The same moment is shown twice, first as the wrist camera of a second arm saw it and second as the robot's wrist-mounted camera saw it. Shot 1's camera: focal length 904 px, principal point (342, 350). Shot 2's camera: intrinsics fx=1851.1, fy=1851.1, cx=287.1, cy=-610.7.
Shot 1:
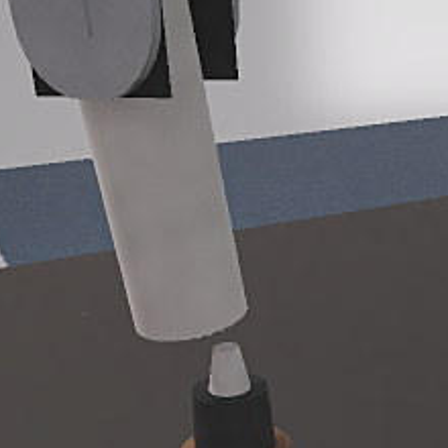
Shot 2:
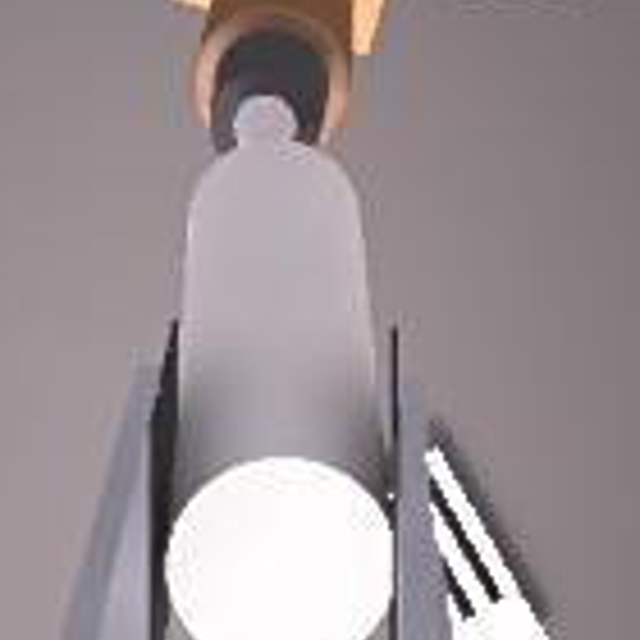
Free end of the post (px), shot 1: (225, 347)
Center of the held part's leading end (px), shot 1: (192, 318)
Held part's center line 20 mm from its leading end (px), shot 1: (166, 201)
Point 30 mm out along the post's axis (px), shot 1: (208, 167)
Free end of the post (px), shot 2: (260, 153)
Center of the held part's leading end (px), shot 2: (274, 219)
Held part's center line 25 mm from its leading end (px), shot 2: (277, 362)
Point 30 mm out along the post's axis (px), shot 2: (239, 291)
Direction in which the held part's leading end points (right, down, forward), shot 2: [-0.02, -0.10, 1.00]
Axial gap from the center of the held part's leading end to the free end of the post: 5.3 mm
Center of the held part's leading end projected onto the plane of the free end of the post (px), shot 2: (277, 196)
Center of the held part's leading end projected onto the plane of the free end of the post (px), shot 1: (195, 348)
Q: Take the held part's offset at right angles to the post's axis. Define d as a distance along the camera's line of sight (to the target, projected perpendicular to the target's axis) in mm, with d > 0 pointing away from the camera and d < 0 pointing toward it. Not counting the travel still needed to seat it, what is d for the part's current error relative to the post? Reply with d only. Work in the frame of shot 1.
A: 0.9
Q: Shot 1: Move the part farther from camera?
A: No
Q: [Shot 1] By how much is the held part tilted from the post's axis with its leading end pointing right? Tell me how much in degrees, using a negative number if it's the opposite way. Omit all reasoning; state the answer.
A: 6
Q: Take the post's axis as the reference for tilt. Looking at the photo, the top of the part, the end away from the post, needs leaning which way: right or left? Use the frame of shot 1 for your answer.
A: right
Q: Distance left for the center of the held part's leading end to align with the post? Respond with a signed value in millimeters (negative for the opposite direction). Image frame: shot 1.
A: -5.0
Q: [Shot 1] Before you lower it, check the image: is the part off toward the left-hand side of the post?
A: Yes
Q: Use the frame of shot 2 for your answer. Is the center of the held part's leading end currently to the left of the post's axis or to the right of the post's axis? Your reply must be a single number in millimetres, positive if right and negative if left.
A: 2.5
